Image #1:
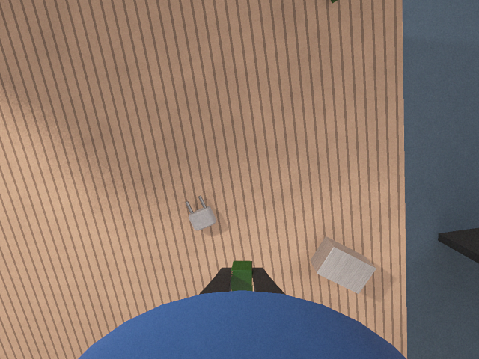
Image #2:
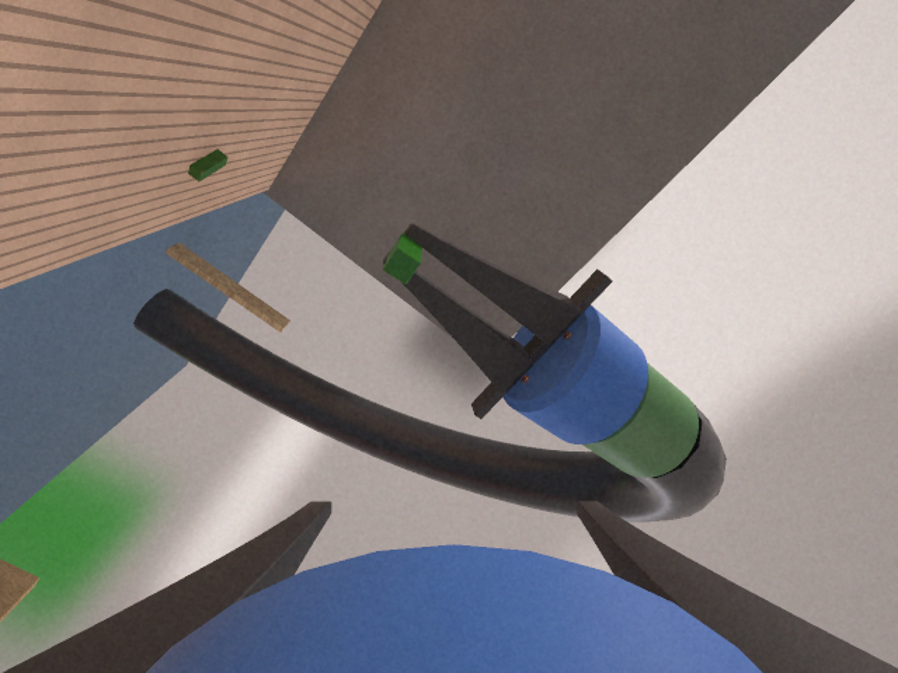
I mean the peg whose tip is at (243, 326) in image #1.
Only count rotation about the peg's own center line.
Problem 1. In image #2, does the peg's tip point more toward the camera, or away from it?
toward
